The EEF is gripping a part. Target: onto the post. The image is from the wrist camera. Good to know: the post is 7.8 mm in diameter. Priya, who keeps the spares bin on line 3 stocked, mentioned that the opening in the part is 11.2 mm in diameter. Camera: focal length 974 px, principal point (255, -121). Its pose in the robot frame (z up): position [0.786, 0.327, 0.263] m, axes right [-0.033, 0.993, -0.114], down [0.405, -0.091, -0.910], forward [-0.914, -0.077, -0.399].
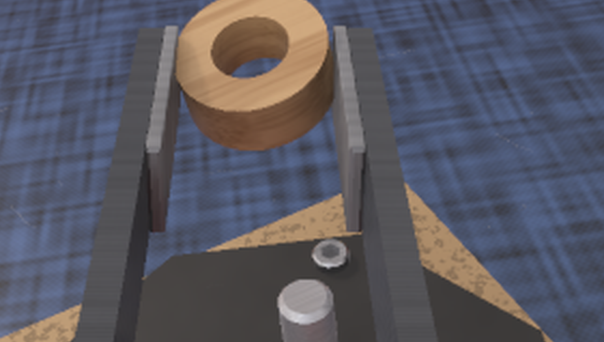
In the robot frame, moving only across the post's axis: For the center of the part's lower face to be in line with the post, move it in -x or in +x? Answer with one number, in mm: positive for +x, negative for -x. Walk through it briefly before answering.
Move right ≈ 2.2 mm, along [-0.10, 1.00, 0.00]
Move away from the camera ≈ -15.6 mm, along [-1.00, -0.10, 0.00]
x: 2.2 × -0.1 + -15.6 × -1.0 = 15.4 mm
Final answer: 15.4
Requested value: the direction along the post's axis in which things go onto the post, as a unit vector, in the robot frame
[0.00, 0.00, -1.00]
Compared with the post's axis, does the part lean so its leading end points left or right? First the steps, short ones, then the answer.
Leading end at (262, 87)
10 mm back along its center line: (248, 41)
If it were straight, that would be at (254, 29)
The difference has a component of 6.9 px left
At about 7.17 px/mm, that's 6.9 / 7.17 = 1.0 mm
Its top leans asin(1.0 / 10) = 6° that way, so its leading end points right
Final answer: Right
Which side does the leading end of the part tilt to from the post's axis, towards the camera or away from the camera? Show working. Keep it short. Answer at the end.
Leading end at (262, 87)
10 mm back along its center line: (248, 41)
If it were straight, that would be at (254, 29)
The difference has a component of 9.7 px towards the camera
At about 3.9 px/mm, that's 9.7 / 3.9 = 2.5 mm
Its top leans asin(2.5 / 10) = 14° that way, so its leading end points away from the camera
Final answer: Away
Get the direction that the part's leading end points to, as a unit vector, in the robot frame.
[-0.26, 0.07, -0.96]
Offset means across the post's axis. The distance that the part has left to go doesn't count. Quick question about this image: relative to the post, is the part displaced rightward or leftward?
It's displaced leftward.
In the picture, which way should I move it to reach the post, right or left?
right
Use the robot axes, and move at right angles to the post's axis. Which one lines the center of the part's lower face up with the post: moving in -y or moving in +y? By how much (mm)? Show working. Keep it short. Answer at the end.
Move right ≈ 2.2 mm, along [-0.10, 1.00, 0.00]
Move away from the camera ≈ -15.6 mm, along [-1.00, -0.10, 0.00]
y: 2.2 × 1.0 + -15.6 × -0.1 = 3.8 mm
Final answer: +y, 3.8 mm
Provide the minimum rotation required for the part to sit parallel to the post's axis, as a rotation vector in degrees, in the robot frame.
[-4, -15, 0]
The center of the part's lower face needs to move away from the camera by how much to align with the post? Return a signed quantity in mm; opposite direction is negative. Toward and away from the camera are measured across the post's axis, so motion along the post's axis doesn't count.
-15.6
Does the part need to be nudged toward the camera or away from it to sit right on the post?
Toward it
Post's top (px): (305, 296)
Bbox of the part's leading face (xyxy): [188, 30, 337, 151]
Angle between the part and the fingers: 74°
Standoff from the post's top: 24.6 mm
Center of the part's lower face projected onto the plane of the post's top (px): (279, 218)
